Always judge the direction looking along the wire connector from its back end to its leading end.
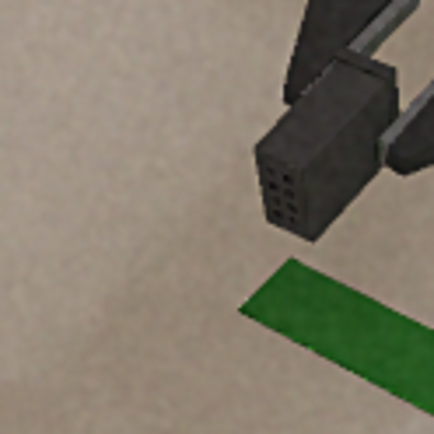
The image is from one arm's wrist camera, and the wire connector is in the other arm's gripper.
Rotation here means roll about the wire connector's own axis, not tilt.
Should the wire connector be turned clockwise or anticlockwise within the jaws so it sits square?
Anticlockwise
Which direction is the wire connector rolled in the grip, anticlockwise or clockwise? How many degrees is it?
13 deg clockwise
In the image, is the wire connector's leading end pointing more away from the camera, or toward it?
Toward
